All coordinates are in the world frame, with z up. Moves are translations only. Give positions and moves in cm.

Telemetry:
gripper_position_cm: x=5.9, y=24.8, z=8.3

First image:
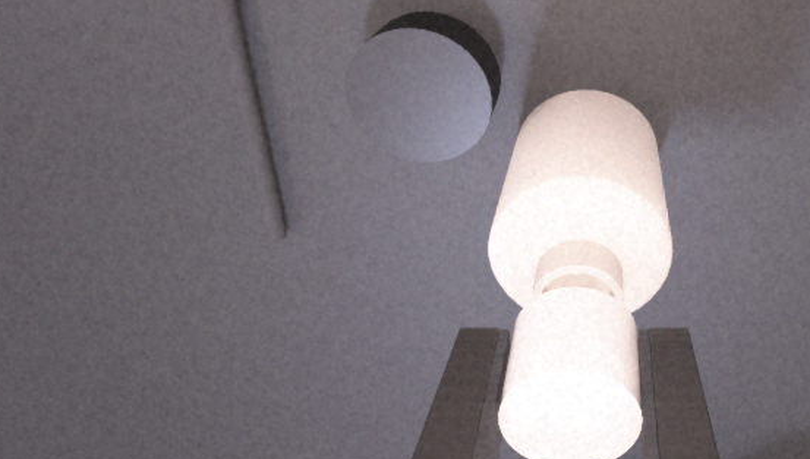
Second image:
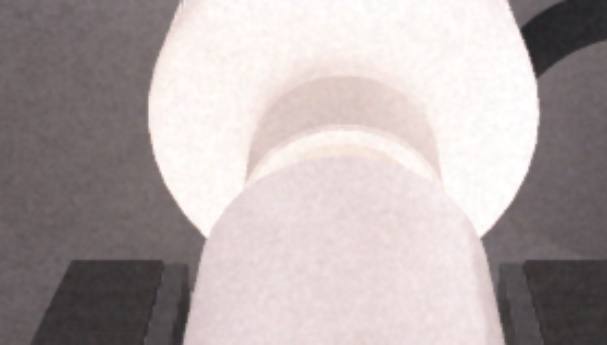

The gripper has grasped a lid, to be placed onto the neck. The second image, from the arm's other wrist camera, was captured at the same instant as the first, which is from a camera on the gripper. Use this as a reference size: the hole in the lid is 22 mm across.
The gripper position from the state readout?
x=5.9, y=24.8, z=8.3
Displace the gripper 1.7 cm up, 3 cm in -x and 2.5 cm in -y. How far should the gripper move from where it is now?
x=-3.0, y=-2.5, z=1.7
